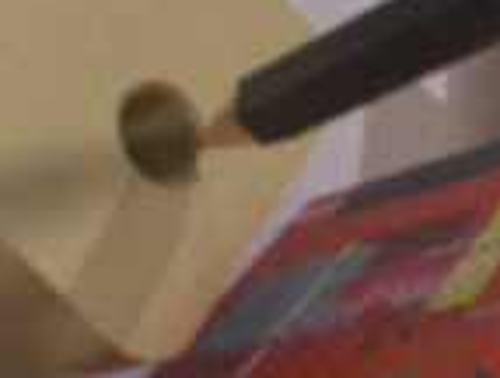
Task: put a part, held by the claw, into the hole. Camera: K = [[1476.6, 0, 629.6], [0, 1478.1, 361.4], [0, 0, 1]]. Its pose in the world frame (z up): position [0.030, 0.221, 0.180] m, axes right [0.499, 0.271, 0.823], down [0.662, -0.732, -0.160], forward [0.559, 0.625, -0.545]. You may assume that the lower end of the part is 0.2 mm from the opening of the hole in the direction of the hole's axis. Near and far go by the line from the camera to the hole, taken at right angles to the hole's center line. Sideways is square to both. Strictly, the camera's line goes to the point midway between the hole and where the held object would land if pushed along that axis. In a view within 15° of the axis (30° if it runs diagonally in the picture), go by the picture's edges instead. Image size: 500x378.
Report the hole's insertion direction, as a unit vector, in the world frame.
[0.00, 0.00, -1.00]
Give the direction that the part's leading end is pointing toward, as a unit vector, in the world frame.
[0.14, 0.14, -0.98]
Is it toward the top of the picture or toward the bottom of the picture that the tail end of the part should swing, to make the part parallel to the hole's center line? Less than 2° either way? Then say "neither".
down
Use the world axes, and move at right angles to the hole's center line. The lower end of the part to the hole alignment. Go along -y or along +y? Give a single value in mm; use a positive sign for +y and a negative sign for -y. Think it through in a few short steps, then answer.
Move toward the bottom of the picture ≈ -2.5 mm, along [0.90, -0.43, 0.00]
Move to the far side ≈ -3.5 mm, along [0.43, 0.90, 0.00]
y: -2.5 × -0.43 + -3.5 × 0.9 = -2.1 mm
So: -2.1
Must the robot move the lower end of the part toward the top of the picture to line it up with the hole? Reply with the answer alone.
yes
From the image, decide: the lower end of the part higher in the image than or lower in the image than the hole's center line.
lower
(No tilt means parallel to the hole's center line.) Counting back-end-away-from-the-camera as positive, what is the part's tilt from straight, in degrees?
-11 degrees
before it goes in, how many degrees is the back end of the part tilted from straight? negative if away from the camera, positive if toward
+11°
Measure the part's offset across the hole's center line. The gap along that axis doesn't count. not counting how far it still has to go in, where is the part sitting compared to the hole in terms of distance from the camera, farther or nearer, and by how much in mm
farther, 3.5 mm
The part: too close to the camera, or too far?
Too far
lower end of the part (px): (193, 146)
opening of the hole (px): (164, 135)
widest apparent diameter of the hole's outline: 101 px
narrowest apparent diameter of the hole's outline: 73 px
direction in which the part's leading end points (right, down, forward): [-0.70, 0.15, 0.70]
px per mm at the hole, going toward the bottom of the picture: 8.2
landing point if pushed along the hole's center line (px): (192, 147)
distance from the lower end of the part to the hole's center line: 4.3 mm
